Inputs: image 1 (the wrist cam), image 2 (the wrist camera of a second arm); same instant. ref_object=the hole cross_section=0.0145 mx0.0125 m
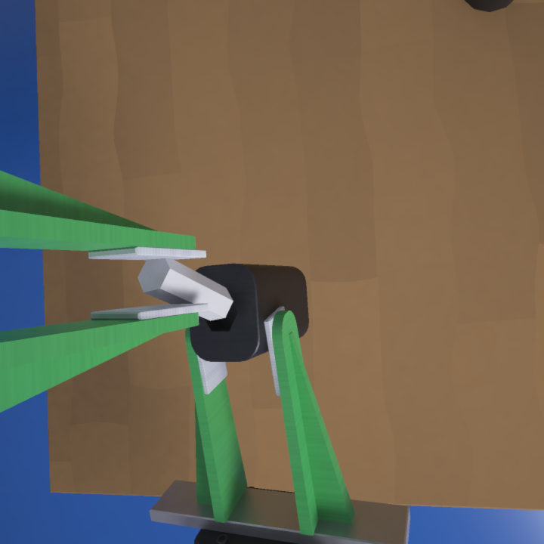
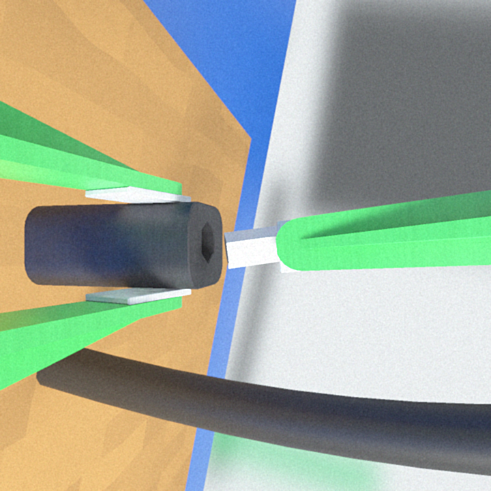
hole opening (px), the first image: (218, 313)
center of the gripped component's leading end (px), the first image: (218, 304)
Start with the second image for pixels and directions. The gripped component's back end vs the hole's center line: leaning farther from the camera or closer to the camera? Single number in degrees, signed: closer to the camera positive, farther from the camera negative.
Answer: -20.4
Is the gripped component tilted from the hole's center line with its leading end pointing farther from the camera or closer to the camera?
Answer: closer
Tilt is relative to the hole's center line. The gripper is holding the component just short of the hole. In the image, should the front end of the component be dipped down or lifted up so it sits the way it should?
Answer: up
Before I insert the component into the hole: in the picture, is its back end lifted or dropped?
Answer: Lifted
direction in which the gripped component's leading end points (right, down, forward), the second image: [-0.98, 0.14, -0.12]
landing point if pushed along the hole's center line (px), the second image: (211, 250)
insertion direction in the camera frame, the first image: [0.37, 0.00, 0.93]
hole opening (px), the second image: (208, 241)
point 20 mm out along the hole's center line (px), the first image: (188, 318)
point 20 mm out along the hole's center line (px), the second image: (266, 241)
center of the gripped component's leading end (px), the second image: (226, 250)
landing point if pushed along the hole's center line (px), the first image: (225, 303)
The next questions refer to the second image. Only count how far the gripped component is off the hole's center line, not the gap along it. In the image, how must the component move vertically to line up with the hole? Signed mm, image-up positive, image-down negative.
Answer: +3.0 mm
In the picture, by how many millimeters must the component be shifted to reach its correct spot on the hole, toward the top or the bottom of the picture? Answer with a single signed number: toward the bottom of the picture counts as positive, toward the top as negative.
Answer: -3.0 mm
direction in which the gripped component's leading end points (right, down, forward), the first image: [0.49, 0.34, 0.80]
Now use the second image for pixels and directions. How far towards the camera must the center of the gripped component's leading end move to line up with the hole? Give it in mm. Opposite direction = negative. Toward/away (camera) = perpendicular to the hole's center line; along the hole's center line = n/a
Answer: +3.5
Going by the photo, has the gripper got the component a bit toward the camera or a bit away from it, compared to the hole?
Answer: A bit away from the camera, 3.5 mm.
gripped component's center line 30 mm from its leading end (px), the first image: (157, 275)
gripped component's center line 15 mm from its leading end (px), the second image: (269, 244)
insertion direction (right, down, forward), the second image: [-0.97, 0.00, 0.24]
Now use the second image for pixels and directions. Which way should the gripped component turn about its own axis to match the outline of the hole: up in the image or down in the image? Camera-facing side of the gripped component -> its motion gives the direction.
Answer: up
